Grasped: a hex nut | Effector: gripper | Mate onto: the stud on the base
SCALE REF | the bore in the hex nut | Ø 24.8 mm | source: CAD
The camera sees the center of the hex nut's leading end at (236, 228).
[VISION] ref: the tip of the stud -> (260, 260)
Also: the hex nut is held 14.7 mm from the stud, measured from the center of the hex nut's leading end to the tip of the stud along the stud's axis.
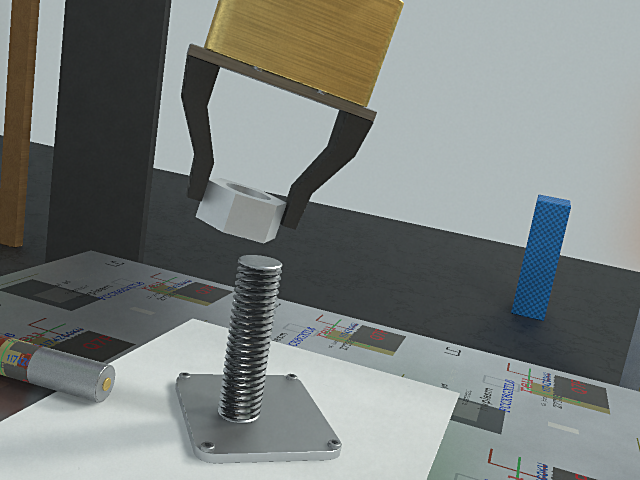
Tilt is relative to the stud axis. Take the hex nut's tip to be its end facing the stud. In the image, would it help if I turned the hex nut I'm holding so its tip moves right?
Yes

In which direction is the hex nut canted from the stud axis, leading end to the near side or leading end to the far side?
Near side
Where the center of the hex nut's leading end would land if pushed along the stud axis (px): (232, 254)
